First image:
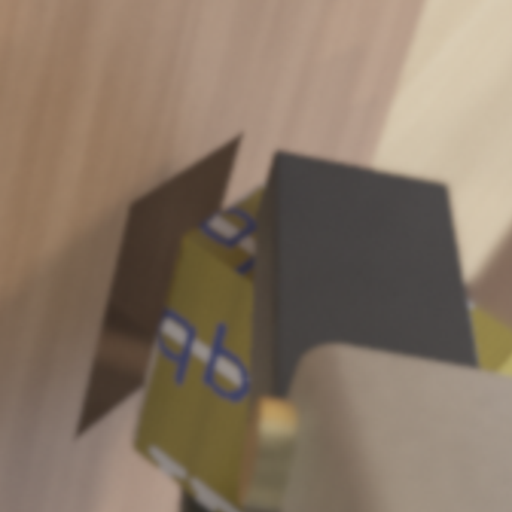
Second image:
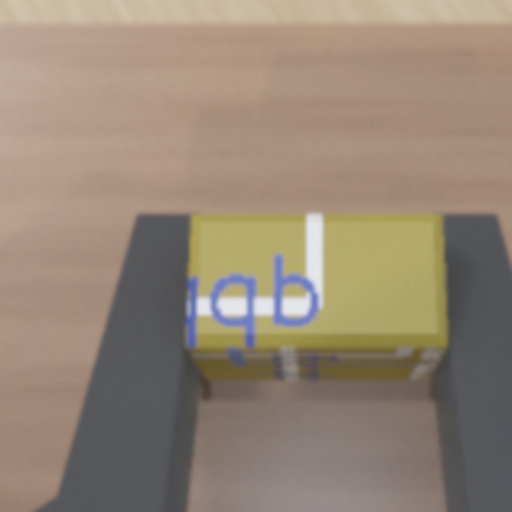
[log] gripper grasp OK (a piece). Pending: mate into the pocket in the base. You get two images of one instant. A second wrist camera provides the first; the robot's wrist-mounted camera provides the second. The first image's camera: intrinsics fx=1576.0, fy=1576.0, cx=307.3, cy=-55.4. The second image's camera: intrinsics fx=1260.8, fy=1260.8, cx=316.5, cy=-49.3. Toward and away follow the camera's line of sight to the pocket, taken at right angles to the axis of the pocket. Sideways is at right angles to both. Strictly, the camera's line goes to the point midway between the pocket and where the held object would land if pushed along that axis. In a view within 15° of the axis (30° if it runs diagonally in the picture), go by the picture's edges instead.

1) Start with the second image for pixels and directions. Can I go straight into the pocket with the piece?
Yes. It's lined up and straight, so push it straight in.
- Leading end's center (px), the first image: [195, 307]
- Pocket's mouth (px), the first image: [158, 286]
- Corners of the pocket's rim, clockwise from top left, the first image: [129, 203], [244, 131], [182, 356], [73, 441]
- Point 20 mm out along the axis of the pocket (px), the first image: [371, 438]
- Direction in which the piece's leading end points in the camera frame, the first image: [-0.79, -0.45, 0.41]
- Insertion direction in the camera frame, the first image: [-0.79, -0.45, 0.41]
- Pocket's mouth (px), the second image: [320, 330]
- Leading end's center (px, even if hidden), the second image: [316, 324]
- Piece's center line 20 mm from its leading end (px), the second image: [316, 285]
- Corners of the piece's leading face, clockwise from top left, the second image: [220, 277], [413, 277], [416, 372], [217, 372]
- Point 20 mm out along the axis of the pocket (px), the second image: [321, 293]
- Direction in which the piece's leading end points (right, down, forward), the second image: [0.00, 0.43, 0.90]
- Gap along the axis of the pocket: 4 mm
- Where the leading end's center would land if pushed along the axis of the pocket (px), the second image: [316, 330]
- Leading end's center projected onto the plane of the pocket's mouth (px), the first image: [159, 282]
